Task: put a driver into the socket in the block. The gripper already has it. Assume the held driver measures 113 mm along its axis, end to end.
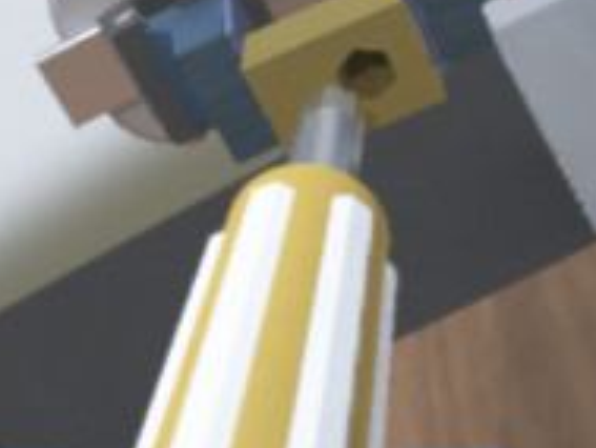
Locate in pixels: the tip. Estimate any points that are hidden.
(334, 112)

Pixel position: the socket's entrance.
(366, 75)

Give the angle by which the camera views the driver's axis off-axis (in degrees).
23

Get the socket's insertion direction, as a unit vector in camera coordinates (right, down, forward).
[0.02, -0.56, 0.83]

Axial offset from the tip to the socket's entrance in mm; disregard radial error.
12.7 mm

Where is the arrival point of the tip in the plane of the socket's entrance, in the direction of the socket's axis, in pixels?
(332, 80)

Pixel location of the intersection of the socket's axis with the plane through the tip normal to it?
(370, 106)

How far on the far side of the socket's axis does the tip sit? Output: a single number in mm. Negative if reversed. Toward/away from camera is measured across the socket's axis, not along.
0.3

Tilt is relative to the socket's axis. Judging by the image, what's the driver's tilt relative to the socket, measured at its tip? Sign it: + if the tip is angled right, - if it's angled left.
6°

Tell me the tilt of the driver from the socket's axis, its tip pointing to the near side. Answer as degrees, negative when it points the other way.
-2

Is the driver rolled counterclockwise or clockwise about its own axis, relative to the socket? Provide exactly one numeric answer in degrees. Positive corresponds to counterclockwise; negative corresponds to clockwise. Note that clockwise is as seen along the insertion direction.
-11
